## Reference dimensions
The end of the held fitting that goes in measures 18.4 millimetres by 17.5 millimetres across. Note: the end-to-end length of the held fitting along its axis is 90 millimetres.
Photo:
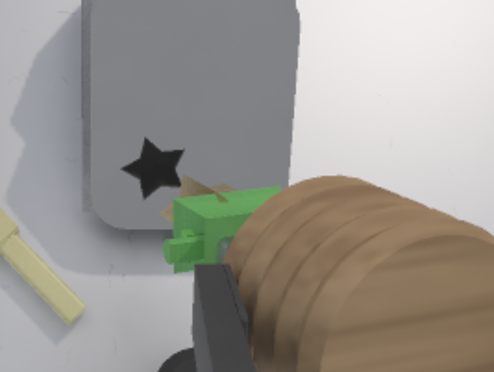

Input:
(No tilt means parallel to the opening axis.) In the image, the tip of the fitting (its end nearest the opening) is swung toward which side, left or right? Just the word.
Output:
left
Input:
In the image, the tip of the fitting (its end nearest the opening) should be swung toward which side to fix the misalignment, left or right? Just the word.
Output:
right
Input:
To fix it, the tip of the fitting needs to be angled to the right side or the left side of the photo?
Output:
It needs to be angled to the right side.
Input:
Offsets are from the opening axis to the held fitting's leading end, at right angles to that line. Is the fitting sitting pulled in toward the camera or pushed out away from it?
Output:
Pulled in toward the camera, 16 mm.
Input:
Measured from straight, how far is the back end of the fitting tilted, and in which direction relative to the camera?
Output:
2.9°, toward the camera
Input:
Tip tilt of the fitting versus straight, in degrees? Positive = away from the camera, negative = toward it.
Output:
+2.9°
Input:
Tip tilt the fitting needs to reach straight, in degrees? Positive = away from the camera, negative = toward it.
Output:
-2.9°
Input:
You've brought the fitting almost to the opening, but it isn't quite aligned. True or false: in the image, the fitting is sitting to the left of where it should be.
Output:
False
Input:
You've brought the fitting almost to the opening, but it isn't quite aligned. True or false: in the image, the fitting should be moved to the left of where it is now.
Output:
True
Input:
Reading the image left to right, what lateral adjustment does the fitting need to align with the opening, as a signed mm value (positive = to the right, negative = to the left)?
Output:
-8 mm
